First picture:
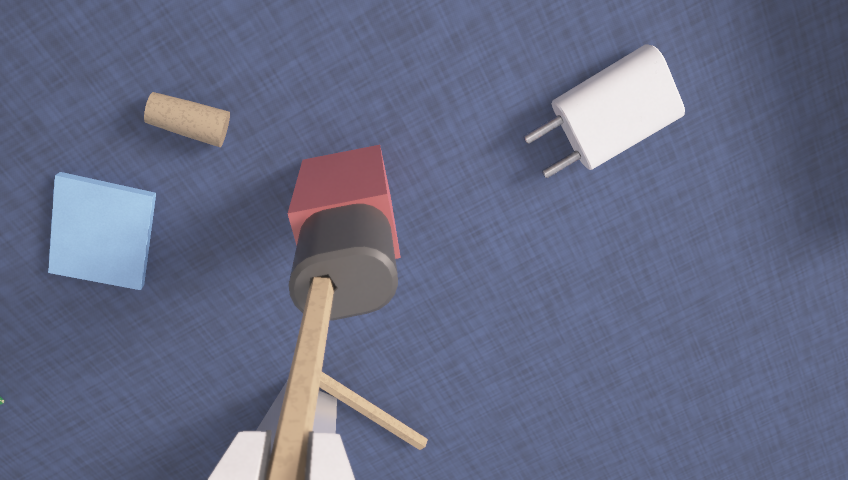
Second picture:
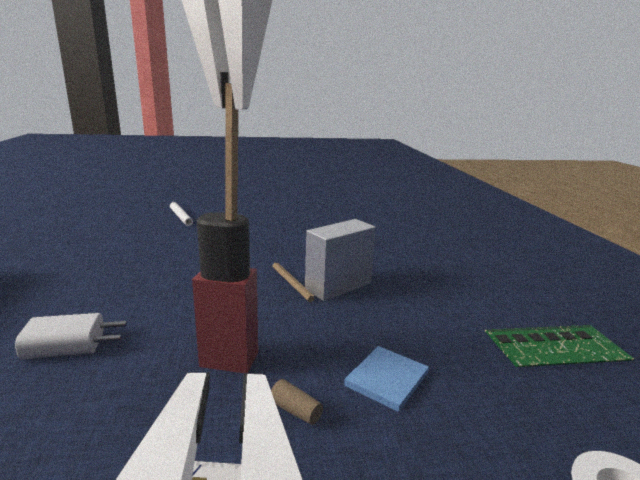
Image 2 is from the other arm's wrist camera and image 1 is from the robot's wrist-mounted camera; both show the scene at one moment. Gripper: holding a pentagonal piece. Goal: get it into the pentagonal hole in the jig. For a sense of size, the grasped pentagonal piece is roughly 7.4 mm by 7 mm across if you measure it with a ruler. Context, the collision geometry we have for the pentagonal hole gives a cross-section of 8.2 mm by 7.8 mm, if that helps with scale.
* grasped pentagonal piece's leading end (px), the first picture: x=321, y=287
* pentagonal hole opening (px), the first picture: x=322, y=286
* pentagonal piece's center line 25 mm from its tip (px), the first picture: x=312, y=332
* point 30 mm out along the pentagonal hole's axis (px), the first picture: x=316, y=341
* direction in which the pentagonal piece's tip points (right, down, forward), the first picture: [-0.06, -0.40, 0.91]
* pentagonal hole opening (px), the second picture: x=231, y=219
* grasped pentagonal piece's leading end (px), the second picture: x=231, y=218
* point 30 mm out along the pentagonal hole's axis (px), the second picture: x=229, y=172
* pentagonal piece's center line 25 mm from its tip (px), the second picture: x=231, y=179
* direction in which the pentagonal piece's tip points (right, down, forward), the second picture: [-0.08, 0.93, 0.36]
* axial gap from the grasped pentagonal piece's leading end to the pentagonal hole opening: 0.3 mm
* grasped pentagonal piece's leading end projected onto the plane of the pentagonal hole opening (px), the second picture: x=231, y=219
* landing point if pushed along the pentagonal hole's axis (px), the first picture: x=321, y=286
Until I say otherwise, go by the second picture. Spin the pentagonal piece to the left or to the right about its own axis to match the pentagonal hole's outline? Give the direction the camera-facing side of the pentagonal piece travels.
right
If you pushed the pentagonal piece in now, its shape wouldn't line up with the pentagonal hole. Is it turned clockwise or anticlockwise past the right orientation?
It's turned clockwise past it.
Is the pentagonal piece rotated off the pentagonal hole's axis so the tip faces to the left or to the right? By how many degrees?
2 degrees left
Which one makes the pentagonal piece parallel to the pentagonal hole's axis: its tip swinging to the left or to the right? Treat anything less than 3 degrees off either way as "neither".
neither
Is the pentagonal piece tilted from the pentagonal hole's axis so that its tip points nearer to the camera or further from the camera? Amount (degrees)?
1 degree further
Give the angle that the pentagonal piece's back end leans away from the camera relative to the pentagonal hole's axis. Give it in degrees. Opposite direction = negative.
-1
